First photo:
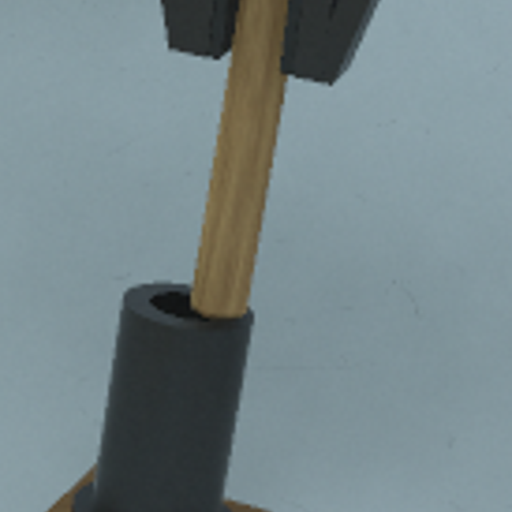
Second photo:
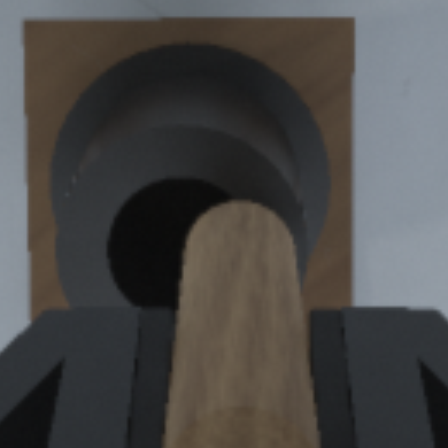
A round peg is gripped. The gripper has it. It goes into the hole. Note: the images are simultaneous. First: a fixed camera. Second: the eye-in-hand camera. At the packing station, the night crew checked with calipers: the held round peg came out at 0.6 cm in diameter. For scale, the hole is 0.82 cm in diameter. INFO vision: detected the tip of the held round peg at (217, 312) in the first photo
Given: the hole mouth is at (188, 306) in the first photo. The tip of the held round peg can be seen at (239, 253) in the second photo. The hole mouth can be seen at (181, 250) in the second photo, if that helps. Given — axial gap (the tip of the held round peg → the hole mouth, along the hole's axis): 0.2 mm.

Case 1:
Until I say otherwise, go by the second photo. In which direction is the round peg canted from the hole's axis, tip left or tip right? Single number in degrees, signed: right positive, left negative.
-0.1
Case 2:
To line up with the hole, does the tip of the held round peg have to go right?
no
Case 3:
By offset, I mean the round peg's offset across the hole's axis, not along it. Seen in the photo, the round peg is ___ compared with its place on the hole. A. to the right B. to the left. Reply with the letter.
A
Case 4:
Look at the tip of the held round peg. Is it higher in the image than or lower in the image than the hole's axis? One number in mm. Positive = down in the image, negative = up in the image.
0
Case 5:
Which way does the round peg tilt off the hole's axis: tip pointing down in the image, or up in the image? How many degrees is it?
0.5° down
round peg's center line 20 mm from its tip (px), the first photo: (248, 128)
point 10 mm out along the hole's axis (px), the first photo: (203, 215)
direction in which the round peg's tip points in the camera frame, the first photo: [-0.15, 0.96, 0.23]
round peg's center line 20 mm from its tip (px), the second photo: (240, 325)
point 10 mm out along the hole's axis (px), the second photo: (177, 285)
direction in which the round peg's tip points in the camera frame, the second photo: [0.00, -0.21, 0.98]
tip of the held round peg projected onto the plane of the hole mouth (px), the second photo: (239, 253)
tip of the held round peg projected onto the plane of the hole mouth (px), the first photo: (217, 313)
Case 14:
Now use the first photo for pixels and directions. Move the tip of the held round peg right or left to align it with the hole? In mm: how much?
3 mm left
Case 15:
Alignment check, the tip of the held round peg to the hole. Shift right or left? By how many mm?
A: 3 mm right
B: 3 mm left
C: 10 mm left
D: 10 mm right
B
